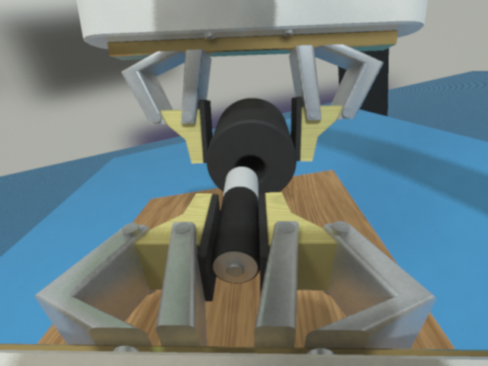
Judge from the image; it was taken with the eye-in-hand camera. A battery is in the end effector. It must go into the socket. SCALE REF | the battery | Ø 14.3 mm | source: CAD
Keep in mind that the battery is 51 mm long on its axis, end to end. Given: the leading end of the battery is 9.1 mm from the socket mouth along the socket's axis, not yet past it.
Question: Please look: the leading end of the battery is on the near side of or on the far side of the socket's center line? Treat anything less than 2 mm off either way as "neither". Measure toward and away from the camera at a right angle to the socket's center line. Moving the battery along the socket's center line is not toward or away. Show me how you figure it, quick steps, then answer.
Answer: Leading end at (241,180), socket at (250,170)
Gap along the axis ≈ 9.1 mm
Pushed straight in, it lands at (242,171)
Its miss has a component of 0.9 px to the far side
Scale that way ≈ 1.84 px/mm
Offset = 0.9 / 1.84 = 0.5 mm
Final answer: neither
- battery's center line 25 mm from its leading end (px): (239,214)
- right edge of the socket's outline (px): (266,171)
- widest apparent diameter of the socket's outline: 31 px
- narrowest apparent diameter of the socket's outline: 27 px
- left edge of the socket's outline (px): (234,169)
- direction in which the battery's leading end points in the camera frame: [0.03, -0.51, 0.86]
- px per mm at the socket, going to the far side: 1.8
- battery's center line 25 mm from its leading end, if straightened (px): (239,214)
